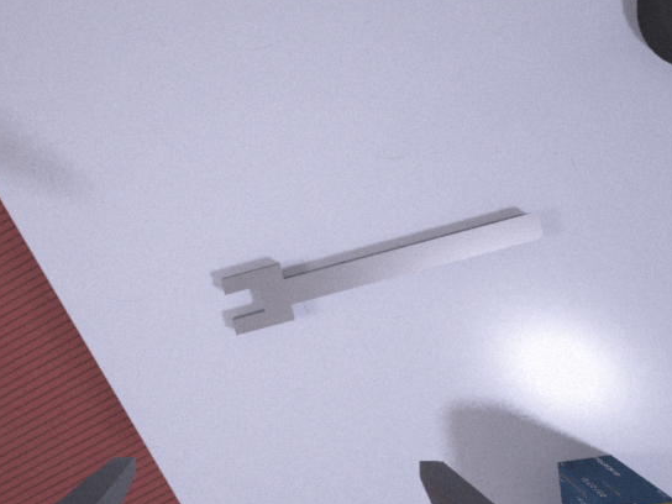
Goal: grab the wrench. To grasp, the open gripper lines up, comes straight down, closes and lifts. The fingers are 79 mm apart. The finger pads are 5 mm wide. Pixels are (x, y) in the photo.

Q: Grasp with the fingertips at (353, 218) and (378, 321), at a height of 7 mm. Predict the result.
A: It's held firmly, and lifts cleanly.
